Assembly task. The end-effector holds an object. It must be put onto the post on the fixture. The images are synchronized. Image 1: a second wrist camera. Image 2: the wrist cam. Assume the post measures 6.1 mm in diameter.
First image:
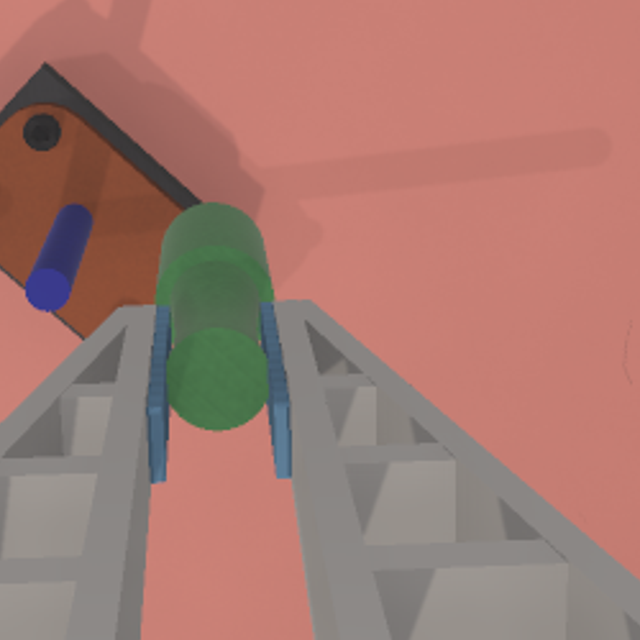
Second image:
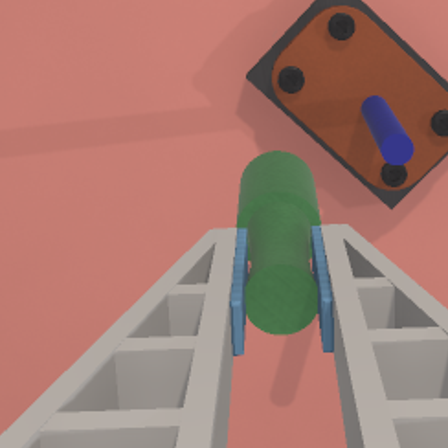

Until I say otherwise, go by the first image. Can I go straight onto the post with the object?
No. Move the object 20.7 mm left and 10.3 mm farther from the camera. Then slide it straight on.
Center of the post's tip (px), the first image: [47, 290]
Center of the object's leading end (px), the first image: [213, 252]
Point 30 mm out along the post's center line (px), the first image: [12, 378]
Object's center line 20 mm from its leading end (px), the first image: [214, 298]
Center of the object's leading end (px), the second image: [277, 185]
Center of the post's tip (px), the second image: [397, 149]
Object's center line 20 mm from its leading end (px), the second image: [278, 227]
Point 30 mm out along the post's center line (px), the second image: [427, 202]
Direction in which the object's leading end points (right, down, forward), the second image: [-0.01, -0.25, 0.97]
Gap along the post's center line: 2.8 mm
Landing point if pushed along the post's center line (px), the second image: [277, 181]
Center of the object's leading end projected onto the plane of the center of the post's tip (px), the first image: [212, 246]
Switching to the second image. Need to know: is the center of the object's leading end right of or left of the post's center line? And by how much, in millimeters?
23.1 mm left
